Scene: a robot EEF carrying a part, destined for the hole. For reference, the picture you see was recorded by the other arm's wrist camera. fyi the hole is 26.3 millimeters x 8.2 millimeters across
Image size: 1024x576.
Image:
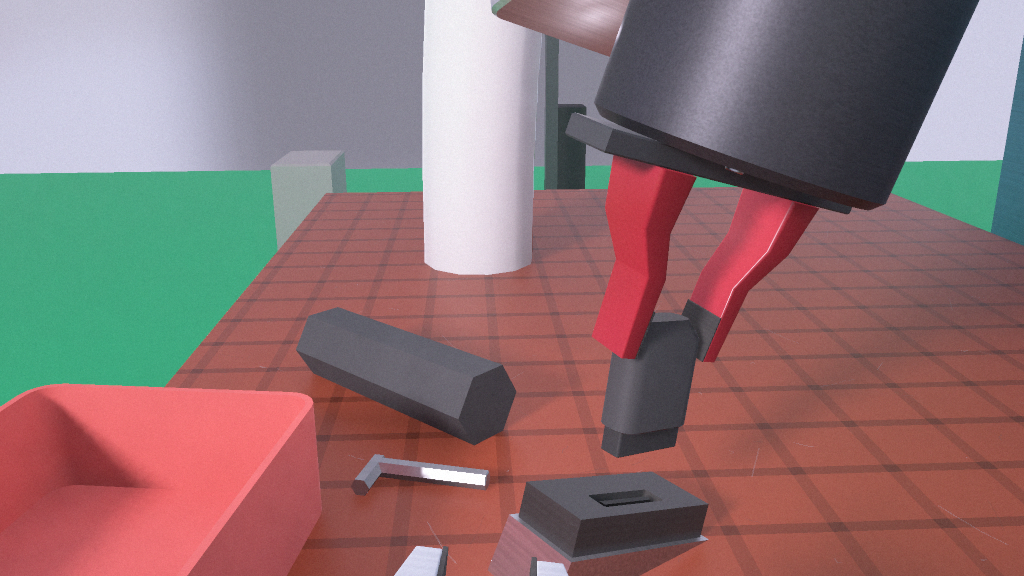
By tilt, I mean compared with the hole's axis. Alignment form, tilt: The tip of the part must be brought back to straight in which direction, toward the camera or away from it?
The tip must be brought back 5° toward the camera.

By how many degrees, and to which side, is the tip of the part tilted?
4° to the right
